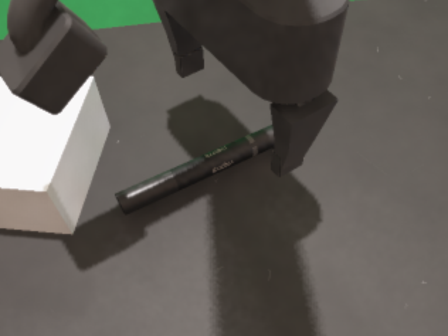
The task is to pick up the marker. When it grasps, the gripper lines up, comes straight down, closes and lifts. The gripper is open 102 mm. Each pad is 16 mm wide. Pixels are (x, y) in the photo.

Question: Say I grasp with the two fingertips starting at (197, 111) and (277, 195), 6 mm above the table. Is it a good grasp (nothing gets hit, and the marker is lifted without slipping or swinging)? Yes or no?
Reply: Yes
